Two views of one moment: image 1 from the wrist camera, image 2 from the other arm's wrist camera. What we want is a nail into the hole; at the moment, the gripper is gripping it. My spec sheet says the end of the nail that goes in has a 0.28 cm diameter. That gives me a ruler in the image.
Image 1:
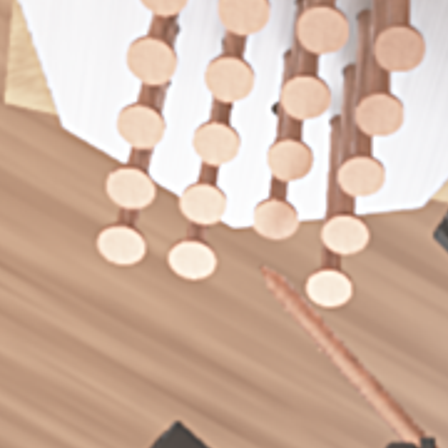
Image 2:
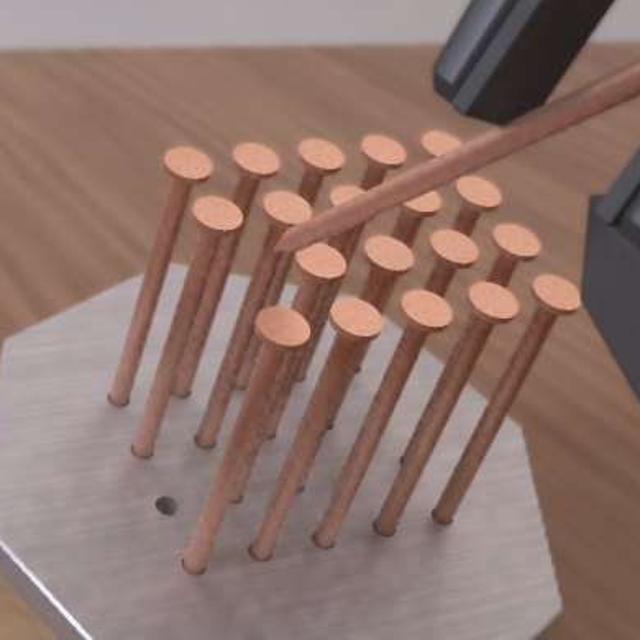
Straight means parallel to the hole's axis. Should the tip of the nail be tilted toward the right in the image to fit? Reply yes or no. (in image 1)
yes
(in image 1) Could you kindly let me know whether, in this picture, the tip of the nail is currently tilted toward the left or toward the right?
The tip is tilted toward the left.
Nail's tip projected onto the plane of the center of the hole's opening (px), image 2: [186, 499]
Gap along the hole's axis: 45.3 mm
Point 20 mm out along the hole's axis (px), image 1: [272, 179]
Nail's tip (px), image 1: [261, 266]
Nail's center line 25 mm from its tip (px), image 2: [397, 191]
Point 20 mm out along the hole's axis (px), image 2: [202, 403]
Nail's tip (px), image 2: [275, 249]
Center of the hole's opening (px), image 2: [167, 505]
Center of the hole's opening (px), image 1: [280, 109]
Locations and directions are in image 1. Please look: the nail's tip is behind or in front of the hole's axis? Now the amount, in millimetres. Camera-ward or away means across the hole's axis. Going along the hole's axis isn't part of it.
3.0 mm in front
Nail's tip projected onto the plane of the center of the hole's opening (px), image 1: [281, 93]
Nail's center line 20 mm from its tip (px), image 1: [341, 355]
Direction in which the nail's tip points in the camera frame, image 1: [-0.58, -0.62, 0.52]
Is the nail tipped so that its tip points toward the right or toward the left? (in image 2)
Its tip points toward the left.
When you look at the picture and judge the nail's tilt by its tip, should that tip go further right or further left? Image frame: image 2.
The tip should go further right.
